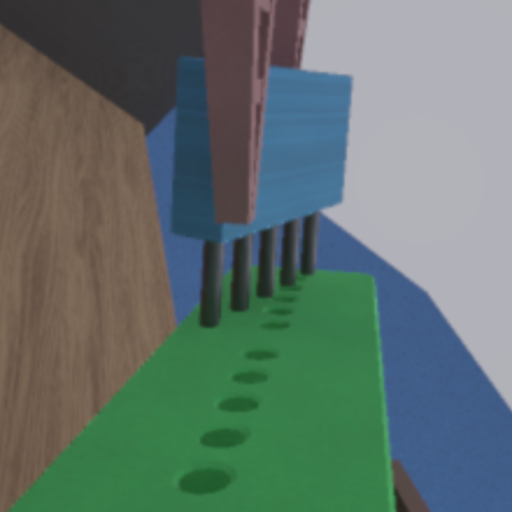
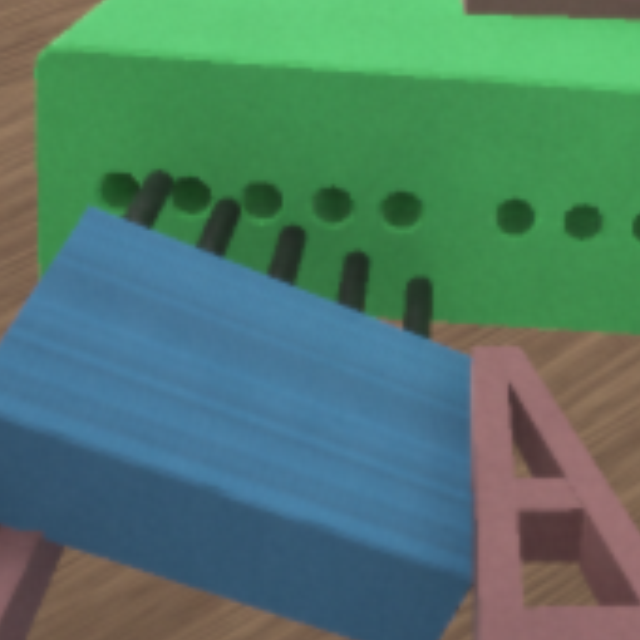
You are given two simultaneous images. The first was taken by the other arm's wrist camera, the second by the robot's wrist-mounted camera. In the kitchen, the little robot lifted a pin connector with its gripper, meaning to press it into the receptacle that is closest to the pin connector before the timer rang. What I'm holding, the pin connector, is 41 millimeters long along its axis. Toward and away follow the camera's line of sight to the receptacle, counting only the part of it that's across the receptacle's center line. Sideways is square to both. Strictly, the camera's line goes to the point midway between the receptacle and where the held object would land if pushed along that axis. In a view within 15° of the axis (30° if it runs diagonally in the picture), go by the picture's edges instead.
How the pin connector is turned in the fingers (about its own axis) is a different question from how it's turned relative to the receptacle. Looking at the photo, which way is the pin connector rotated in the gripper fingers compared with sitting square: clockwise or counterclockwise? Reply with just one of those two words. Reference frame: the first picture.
clockwise

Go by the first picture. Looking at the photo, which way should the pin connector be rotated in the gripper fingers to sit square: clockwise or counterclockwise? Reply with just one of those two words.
counterclockwise

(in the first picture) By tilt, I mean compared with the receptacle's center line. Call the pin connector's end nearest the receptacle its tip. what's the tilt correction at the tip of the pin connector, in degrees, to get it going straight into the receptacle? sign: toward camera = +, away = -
+4.2°

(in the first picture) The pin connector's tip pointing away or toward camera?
away

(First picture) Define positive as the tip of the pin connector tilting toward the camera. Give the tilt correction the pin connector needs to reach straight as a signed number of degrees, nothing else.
4.2

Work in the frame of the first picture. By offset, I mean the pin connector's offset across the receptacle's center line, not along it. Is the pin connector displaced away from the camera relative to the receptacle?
No

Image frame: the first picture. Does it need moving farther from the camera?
Yes.

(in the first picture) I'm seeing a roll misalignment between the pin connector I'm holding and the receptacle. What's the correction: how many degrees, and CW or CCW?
23.1° CCW

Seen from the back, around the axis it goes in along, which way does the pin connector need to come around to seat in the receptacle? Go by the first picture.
Counterclockwise

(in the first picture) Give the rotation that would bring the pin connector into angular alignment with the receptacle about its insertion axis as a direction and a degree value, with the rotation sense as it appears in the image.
anticlockwise 23.1 deg

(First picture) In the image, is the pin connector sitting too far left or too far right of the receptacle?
Left

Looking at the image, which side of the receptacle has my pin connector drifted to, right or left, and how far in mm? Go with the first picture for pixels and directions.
Left, 4 mm
